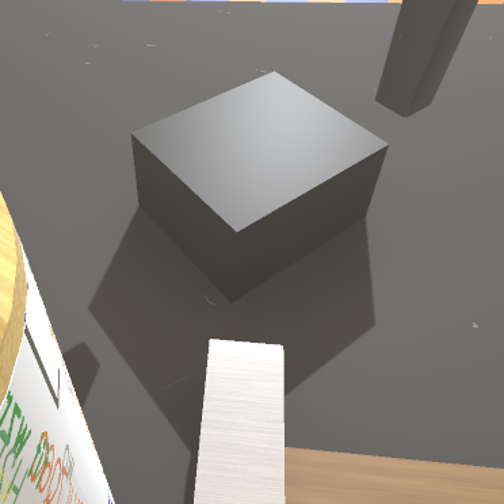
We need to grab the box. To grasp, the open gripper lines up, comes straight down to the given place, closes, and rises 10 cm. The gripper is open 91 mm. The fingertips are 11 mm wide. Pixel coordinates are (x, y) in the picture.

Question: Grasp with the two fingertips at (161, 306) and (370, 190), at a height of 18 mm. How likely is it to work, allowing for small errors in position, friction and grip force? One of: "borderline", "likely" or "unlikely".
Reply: unlikely
